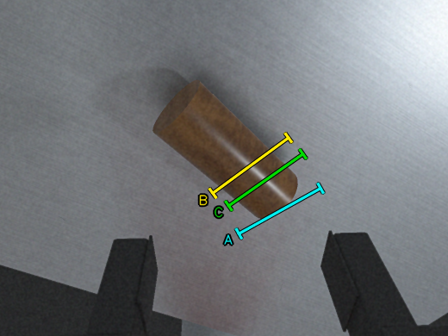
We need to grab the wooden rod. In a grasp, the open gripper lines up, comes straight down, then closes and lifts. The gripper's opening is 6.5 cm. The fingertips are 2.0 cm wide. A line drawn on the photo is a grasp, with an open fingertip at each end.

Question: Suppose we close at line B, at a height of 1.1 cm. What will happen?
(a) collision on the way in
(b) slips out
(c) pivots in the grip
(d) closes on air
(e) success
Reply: e
